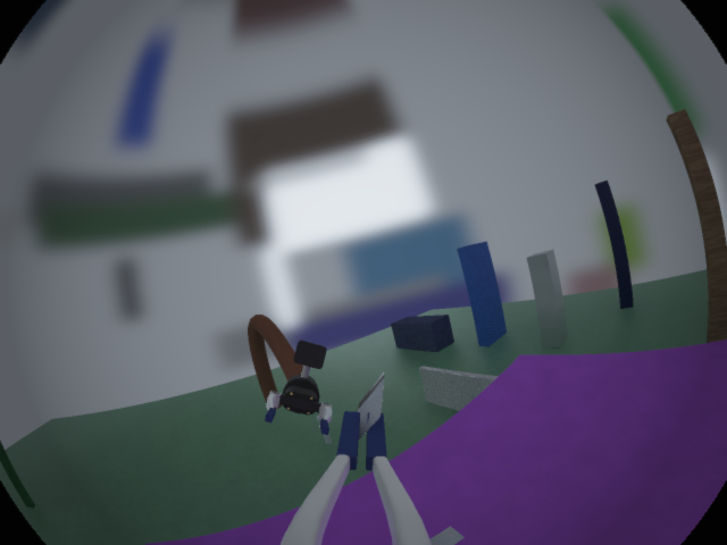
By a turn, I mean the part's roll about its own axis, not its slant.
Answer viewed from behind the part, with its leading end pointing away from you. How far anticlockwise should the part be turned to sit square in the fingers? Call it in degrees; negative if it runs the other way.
31
